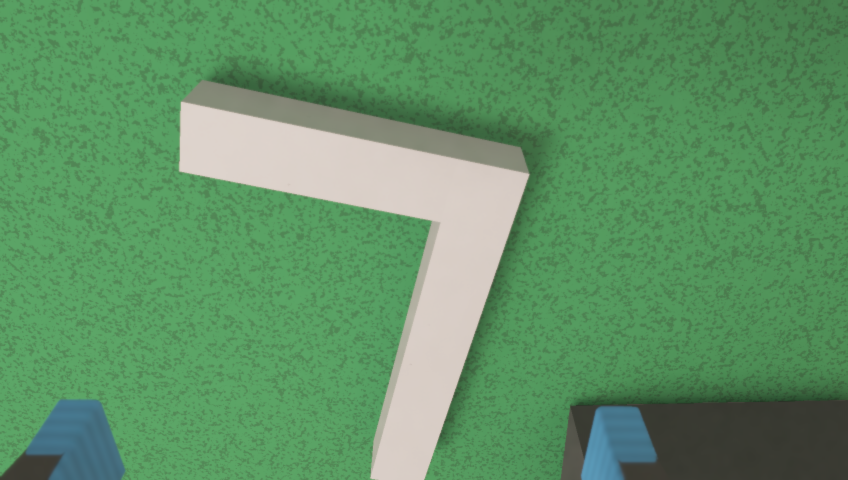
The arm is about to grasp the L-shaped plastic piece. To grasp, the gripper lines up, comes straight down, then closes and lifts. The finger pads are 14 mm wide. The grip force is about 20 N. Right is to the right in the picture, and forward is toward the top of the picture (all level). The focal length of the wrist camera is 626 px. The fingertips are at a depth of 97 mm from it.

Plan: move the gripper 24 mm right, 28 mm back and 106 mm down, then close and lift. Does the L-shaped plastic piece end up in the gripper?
Yes

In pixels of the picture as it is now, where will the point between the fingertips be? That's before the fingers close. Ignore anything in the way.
(464, 236)

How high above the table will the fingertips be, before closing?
11 mm
